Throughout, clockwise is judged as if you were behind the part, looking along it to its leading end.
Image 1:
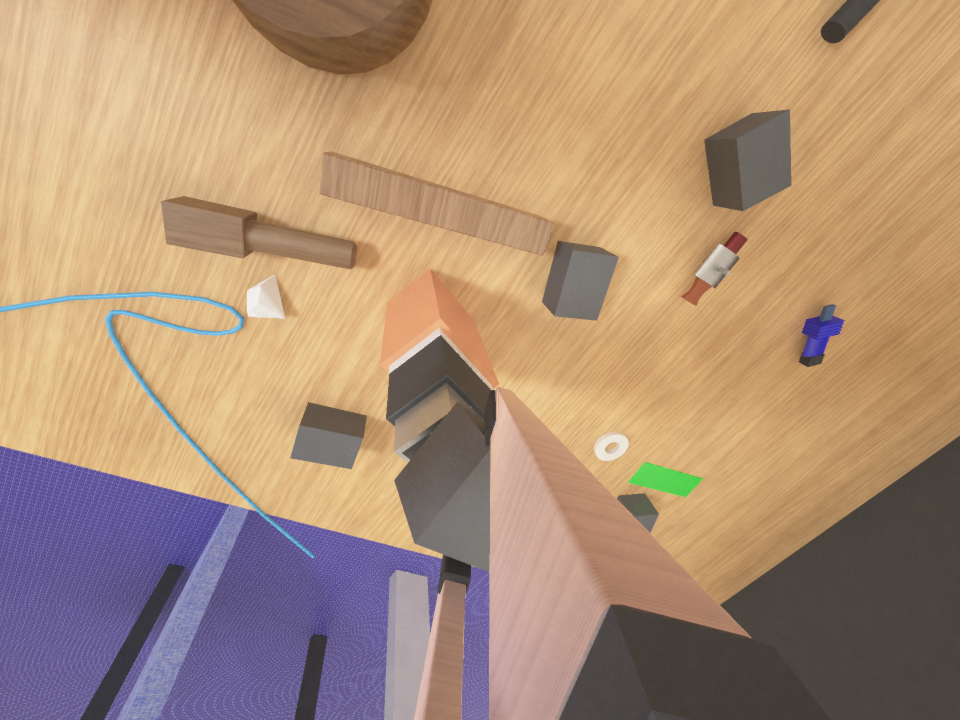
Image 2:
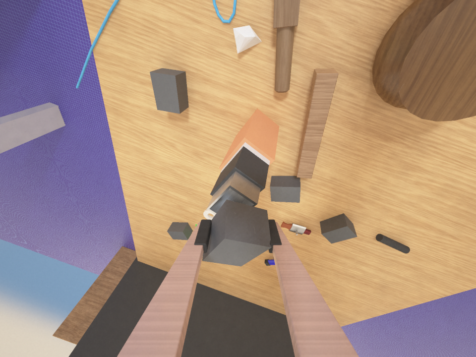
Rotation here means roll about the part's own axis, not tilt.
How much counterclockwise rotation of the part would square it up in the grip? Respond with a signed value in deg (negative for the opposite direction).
25
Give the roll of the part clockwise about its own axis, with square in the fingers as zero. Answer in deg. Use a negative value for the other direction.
25
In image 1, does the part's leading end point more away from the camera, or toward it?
Away
